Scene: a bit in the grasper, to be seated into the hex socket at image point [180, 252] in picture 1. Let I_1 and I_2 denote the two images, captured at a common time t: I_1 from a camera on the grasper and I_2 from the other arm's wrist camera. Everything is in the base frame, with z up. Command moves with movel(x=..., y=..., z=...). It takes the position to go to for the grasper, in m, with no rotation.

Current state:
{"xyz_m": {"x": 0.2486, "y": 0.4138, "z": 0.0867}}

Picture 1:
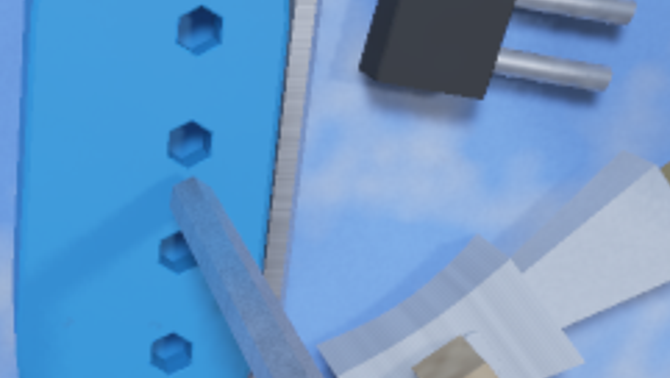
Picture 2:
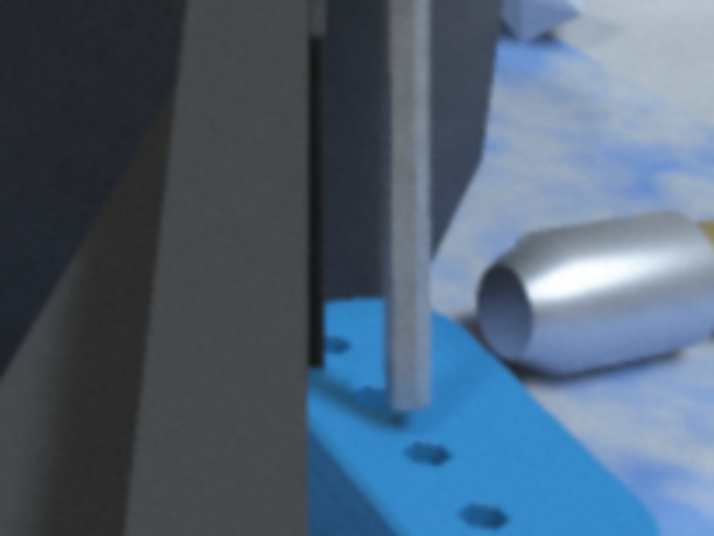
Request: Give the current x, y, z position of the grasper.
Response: {"x": 0.2486, "y": 0.4138, "z": 0.0867}
